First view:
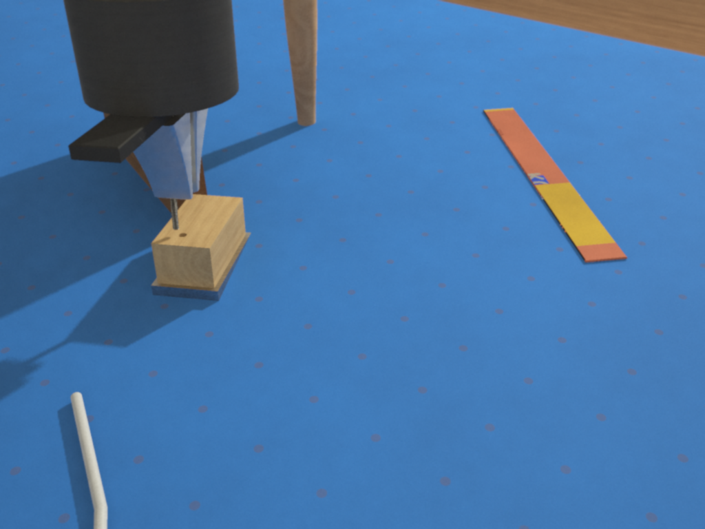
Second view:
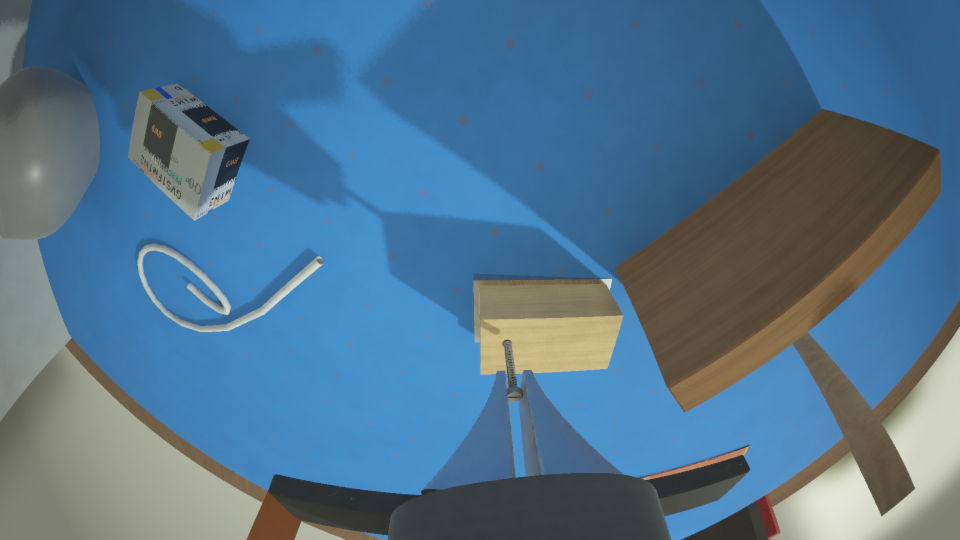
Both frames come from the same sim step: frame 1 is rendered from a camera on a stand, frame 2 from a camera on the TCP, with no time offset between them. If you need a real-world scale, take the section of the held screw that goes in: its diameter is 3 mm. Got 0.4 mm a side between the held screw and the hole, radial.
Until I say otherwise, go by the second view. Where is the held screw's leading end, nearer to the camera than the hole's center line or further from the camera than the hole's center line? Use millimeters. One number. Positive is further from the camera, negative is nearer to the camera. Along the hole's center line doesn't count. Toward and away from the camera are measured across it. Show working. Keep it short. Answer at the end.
The second view: leading end at (507, 343), hole at (507, 343)
The first view: leading end at (175, 228), hole at (182, 235)
Let g be the gap along the axis, d the offset away from the second view's camera, and s the offset to the right in the second view
s ≈ 0.2 mm
In the second view it looks 0.1 mm out along the axis: 0.67 g + 0.74 d = 0.1
In the first view it looks 3.4 mm out along the axis: 0.88 g - 0.14 d + 0.45 s = 3.4
Solving: g = 3.3 mm, d = -2.9 mm
Answer: -2.9

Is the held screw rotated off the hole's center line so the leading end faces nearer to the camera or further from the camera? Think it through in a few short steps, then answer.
If it were straight, the held screw would be seen about 42° from end-on
It's seen about 45° from end-on
Its back end leans 45 - 42 = 3° further from the camera, so its leading end points nearer to the camera
Answer: Nearer

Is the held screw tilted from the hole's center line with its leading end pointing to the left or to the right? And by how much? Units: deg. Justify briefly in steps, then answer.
Leading end at (507, 343)
20 mm back along its center line: (513, 387)
If it were straight, that would be at (512, 385)
The difference has a component of 0.7 px to the right
At about 3.14 px/mm, that's 0.7 / 3.14 = 0.2 mm
Its back end leans asin(0.2 / 20) = 1° that way, so its leading end points to the left
Answer: Left, 1°
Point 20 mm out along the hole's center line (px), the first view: (177, 197)
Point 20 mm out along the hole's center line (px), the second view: (511, 383)
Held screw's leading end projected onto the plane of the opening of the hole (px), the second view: (507, 337)
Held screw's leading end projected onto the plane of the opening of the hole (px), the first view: (176, 234)

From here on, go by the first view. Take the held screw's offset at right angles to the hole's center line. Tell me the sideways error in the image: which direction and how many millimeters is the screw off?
Left, 2.7 mm

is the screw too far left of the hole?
yes
